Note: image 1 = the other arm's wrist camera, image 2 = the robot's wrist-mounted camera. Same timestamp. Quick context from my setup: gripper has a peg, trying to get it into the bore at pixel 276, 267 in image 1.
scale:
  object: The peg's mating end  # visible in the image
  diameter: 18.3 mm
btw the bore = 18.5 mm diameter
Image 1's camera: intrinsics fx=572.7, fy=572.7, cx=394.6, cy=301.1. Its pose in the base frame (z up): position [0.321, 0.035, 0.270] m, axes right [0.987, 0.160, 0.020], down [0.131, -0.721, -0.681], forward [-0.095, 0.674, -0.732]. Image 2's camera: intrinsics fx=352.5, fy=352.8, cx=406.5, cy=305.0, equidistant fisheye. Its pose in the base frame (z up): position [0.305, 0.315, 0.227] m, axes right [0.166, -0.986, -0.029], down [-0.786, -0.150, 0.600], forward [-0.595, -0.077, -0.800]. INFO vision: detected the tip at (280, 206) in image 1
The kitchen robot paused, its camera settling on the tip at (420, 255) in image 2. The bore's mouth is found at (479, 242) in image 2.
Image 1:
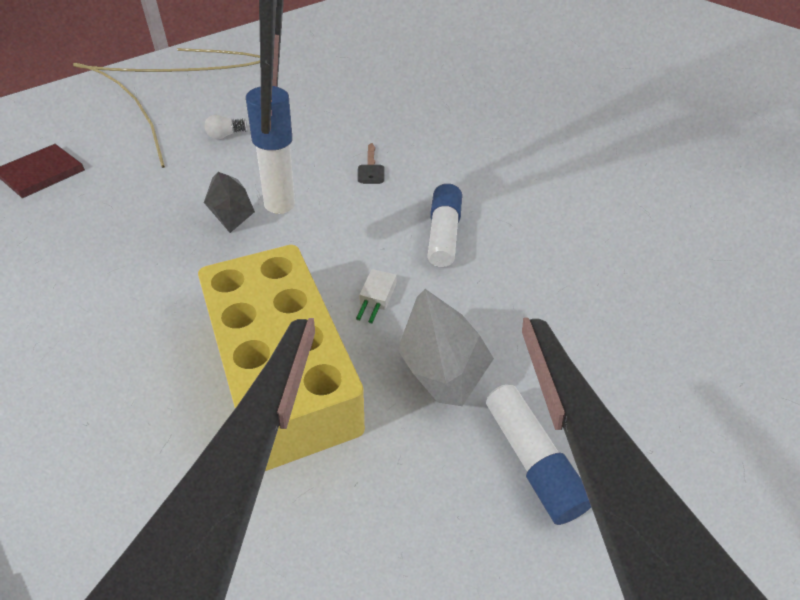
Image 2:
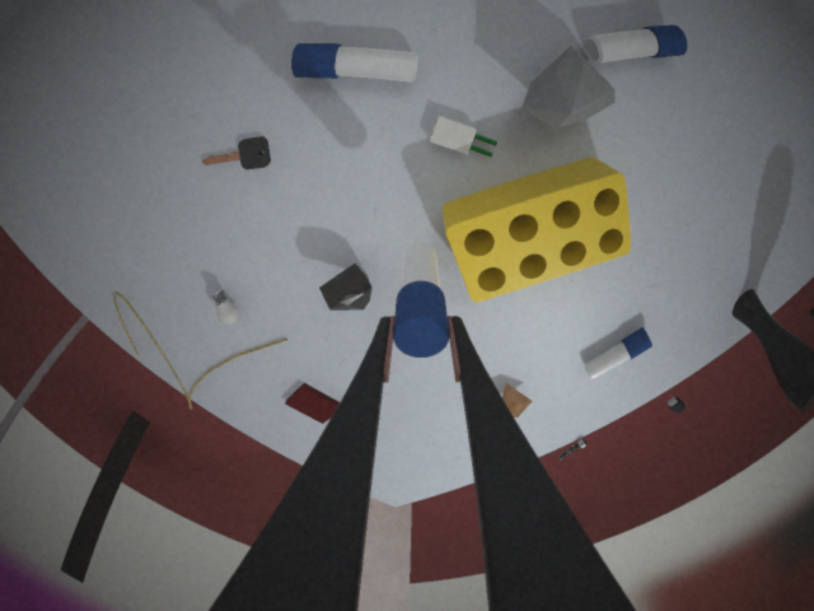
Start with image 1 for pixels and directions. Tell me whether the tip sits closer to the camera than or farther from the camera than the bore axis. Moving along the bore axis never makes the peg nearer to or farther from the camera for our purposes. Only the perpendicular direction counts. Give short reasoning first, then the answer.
Image 1: tip at (280, 206), bore at (276, 267)
Image 2: tip at (420, 255), bore at (479, 242)
Let g be the gap along the axis, d the offset away from image 1's camera, and s the offset to the right in image 1
s ≈ 7.9 mm
In image 1 it looks 36.0 mm out along the axis: 0.73 g + 0.68 d - 0.01 s = 36.0
In image 2 it looks -33.4 mm across the axis (right is positive): -0.99 d + 0.15 s = -33.4
Solving: g = 16.9 mm, d = 34.9 mm
Answer: farther

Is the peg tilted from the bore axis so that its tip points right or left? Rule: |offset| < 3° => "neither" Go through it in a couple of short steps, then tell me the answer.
Tip at (280, 206)
50 mm back along its center line: (271, 131)
If it were straight, that would be at (268, 131)
The difference has a component of 3.2 px right
At about 1.89 px/mm, that's 3.2 / 1.89 = 1.7 mm
Its tail end leans asin(1.7 / 50) = 2° that way, so its tip points left
Answer: neither

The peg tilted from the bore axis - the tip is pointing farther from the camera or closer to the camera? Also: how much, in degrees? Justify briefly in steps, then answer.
Tip at (280, 206)
50 mm back along its center line: (271, 131)
If it were straight, that would be at (268, 131)
The difference has a component of 0.7 px closer to the camera
At about 0.98 px/mm, that's 0.7 / 0.98 = 0.7 mm
Its tail end leans asin(0.7 / 50) = 1° that way, so its tip points farther from the camera
Answer: 1° farther
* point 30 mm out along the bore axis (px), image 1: (269, 227)
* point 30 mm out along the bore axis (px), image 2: (487, 268)
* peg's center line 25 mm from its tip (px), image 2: (420, 278)
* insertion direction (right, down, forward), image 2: [0.03, -0.60, 0.80]
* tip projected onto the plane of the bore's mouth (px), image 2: (419, 241)
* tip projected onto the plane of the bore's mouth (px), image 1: (283, 227)

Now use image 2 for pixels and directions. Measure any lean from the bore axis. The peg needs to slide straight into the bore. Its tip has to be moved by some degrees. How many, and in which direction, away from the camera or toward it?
2 degrees, toward the camera.

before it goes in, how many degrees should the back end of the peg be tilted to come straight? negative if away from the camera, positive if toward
-2°
